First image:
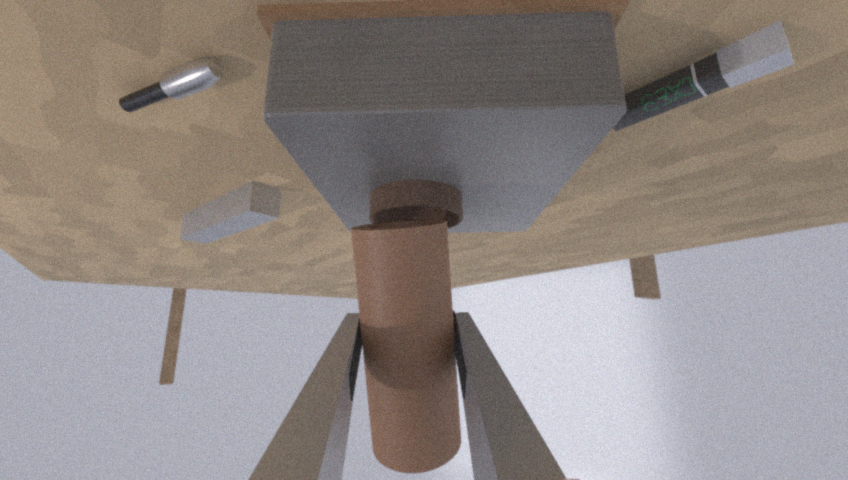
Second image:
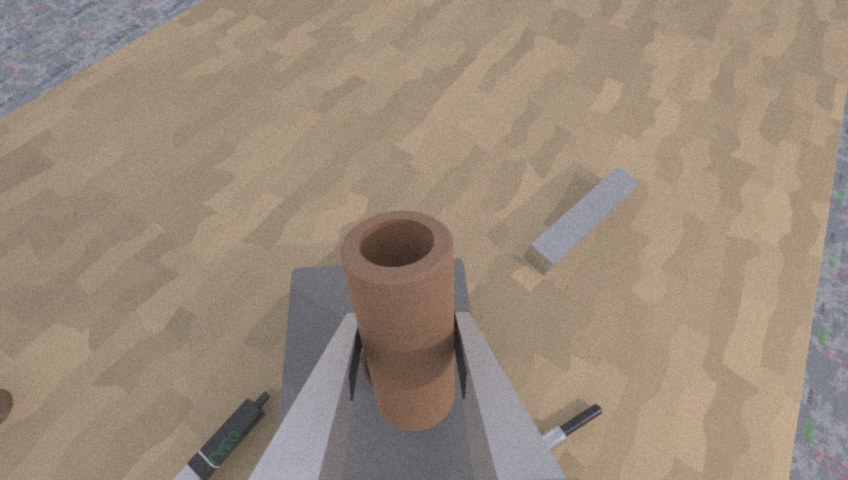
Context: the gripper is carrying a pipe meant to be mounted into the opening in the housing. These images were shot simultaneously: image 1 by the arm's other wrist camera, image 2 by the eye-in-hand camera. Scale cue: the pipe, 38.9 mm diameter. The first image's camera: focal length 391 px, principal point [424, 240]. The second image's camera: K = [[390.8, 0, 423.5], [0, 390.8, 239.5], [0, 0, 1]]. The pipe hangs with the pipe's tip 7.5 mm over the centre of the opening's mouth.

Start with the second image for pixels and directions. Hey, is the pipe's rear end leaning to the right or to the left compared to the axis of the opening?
left
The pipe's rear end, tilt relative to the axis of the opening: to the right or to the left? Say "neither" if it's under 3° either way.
left
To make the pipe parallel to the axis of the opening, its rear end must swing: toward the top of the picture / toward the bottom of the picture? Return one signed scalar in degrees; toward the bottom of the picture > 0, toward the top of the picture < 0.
22
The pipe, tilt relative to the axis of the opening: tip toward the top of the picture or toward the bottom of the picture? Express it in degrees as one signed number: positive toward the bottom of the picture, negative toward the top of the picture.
22
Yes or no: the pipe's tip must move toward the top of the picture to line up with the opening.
yes
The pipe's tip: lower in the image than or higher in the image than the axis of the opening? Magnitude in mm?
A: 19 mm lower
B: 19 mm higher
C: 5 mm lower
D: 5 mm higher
A
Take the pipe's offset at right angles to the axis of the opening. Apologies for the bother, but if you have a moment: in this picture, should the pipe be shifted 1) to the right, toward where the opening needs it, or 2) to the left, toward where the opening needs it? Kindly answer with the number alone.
2
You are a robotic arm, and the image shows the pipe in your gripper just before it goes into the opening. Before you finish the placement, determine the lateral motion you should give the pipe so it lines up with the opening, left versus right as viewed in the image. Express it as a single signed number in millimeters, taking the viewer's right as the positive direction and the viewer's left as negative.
-8 mm
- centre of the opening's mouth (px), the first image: [416, 220]
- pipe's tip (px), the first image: [399, 224]
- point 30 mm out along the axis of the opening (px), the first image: [416, 285]
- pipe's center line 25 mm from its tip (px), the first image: [404, 284]
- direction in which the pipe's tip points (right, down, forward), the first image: [-0.07, -0.99, -0.13]
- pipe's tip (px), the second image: [415, 391]
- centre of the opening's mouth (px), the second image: [401, 356]
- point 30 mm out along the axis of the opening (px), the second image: [400, 341]
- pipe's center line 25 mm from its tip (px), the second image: [411, 362]
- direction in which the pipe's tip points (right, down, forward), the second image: [0.05, 0.77, 0.63]
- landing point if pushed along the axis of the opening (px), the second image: [415, 393]
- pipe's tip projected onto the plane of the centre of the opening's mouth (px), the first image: [399, 206]
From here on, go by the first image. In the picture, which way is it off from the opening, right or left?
left
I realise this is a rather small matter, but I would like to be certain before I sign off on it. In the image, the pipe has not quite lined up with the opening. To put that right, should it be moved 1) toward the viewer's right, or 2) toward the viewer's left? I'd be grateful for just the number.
1
